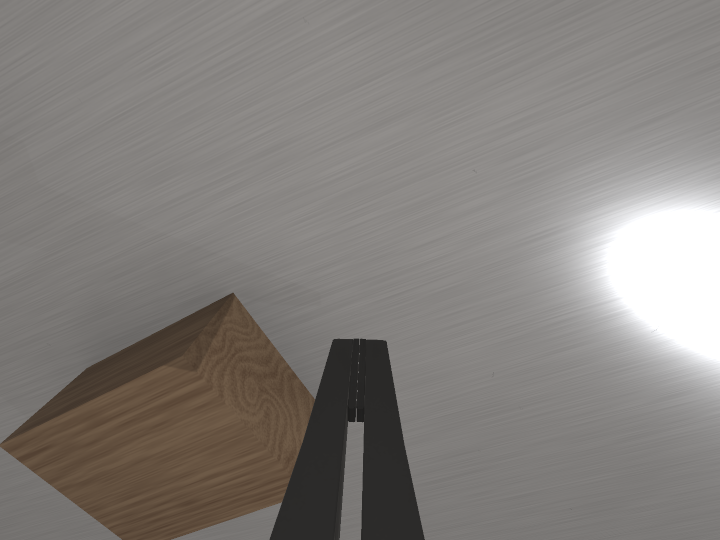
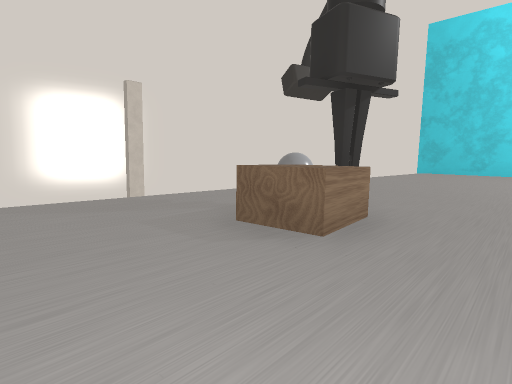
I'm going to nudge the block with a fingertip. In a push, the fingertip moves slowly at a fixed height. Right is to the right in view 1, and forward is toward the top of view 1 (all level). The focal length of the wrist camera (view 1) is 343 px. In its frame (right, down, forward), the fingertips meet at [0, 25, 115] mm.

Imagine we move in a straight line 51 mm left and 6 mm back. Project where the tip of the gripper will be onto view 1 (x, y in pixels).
[213, 355]

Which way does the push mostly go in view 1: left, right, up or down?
left

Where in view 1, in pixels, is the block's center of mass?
[184, 423]

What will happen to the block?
It slides, and turns counterclockwise by about 15° (seen from above).

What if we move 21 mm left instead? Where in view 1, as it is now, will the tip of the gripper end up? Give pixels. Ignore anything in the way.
[296, 343]

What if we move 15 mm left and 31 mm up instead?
[298, 416]

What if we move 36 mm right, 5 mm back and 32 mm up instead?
[496, 441]
